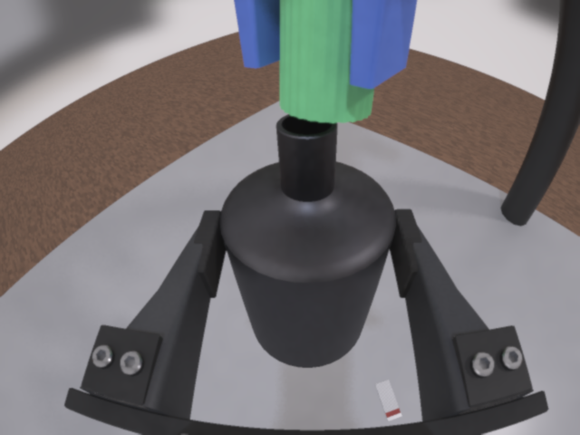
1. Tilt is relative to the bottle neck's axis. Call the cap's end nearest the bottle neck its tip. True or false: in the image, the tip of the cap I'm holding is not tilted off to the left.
False

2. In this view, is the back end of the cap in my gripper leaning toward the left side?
No

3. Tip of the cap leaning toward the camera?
Yes

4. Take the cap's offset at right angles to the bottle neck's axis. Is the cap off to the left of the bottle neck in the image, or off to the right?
It's off to the right.

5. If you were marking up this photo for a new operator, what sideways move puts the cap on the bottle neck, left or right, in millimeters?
Left, 5 mm
